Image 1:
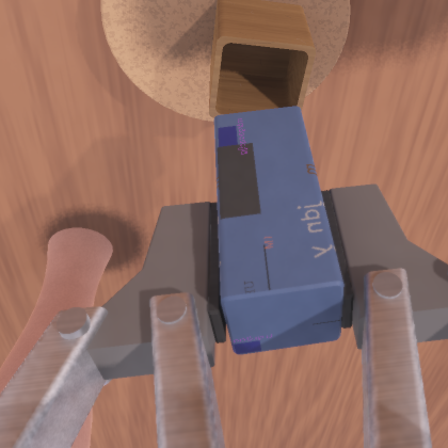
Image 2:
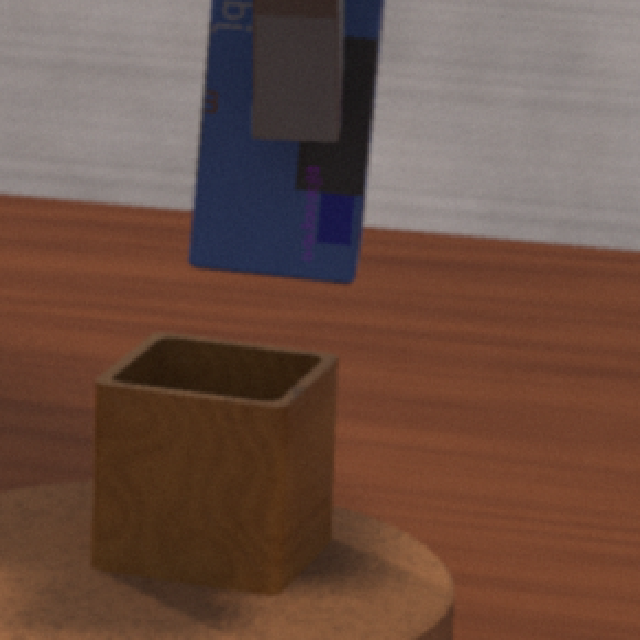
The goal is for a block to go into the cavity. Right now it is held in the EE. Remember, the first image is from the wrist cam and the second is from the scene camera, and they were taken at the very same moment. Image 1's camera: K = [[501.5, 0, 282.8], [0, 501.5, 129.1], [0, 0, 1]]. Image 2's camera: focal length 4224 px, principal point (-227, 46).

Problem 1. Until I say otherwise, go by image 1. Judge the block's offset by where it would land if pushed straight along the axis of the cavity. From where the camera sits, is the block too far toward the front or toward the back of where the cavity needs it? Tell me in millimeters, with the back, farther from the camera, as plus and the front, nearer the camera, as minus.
+6.4 mm
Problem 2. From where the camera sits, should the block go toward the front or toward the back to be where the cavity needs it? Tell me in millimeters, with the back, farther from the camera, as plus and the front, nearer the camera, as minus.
-6.4 mm
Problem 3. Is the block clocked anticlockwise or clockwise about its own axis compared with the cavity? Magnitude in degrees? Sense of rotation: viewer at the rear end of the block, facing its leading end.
13° anticlockwise
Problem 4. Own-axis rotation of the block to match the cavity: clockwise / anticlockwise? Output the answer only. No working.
clockwise
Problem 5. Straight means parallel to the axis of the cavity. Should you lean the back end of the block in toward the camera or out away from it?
toward
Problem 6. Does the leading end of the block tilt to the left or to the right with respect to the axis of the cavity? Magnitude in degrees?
1° left
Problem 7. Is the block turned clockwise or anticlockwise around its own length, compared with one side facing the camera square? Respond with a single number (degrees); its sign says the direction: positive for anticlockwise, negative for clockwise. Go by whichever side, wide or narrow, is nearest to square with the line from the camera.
-1
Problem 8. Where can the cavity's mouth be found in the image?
(260, 83)
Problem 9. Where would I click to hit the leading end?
(260, 141)
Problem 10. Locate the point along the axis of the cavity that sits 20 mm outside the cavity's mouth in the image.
(266, 134)
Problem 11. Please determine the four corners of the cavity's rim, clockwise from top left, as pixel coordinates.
(223, 41), (309, 51), (293, 120), (214, 113)
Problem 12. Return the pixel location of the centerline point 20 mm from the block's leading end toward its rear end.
(269, 208)
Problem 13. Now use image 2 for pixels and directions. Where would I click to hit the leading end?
(275, 257)
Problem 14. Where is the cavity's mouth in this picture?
(218, 368)
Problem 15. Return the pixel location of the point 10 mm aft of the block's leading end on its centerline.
(283, 174)
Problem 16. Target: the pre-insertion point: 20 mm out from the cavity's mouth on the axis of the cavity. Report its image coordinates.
(223, 205)
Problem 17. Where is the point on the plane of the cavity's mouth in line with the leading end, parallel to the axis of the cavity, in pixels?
(271, 375)
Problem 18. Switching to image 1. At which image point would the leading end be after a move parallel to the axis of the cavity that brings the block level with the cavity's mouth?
(256, 105)
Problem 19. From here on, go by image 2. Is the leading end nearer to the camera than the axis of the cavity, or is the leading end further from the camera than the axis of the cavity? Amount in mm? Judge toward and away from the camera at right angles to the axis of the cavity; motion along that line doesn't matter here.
1.9 mm nearer
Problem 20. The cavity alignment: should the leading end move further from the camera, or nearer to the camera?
further
